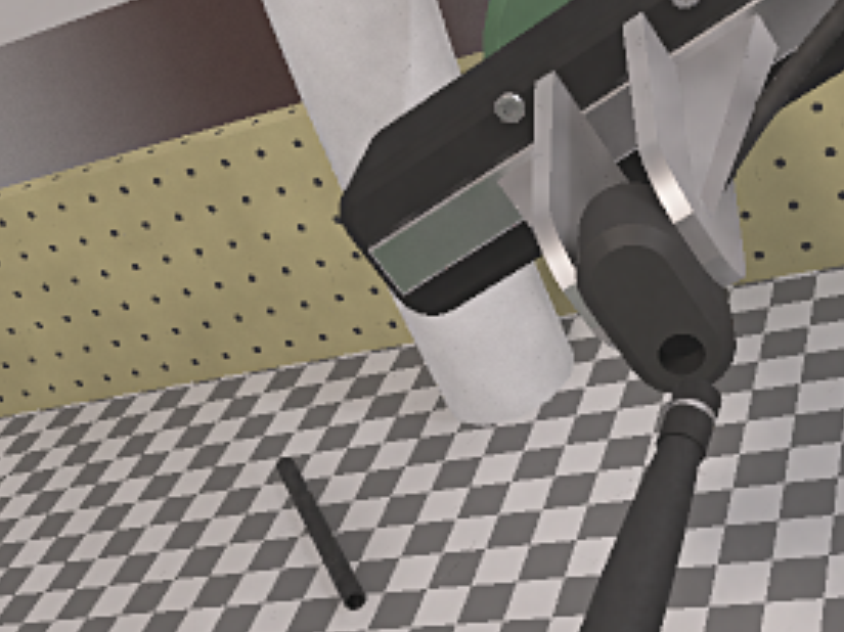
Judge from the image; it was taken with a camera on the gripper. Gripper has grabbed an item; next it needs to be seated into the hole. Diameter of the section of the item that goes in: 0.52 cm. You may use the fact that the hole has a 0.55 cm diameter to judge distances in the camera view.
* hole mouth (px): (681, 354)
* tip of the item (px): (698, 394)
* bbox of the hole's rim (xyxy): [658, 333, 705, 375]
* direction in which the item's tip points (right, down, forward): [0.33, -0.70, 0.63]
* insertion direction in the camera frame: [0.08, -0.46, 0.89]
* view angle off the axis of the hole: 27°
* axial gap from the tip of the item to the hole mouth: 14.2 mm
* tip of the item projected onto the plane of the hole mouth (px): (691, 336)
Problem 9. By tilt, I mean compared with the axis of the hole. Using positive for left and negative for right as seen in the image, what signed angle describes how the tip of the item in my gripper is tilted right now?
-18°
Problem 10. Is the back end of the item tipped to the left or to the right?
left
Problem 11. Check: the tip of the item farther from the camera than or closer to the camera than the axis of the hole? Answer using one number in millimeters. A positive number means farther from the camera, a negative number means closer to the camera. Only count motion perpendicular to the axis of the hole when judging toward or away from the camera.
-2.2
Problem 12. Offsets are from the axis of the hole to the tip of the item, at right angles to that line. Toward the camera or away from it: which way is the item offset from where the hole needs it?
Toward
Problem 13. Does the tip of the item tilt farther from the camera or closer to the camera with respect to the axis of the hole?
closer
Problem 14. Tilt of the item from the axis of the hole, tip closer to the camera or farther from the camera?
closer
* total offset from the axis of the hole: 2.6 mm
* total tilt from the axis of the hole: 25°
